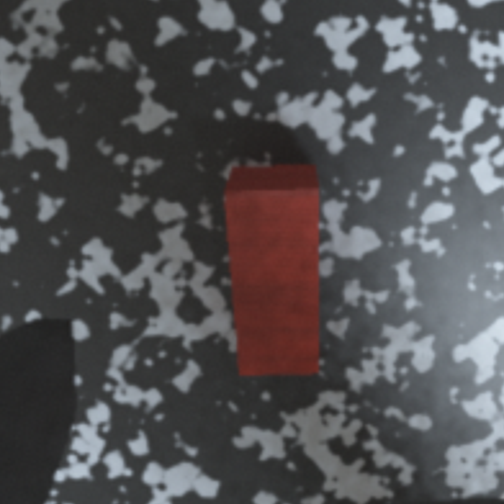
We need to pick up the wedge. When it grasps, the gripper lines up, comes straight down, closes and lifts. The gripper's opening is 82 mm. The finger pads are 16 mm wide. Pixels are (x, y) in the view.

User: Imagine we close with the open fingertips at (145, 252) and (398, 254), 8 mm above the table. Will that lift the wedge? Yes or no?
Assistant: Yes
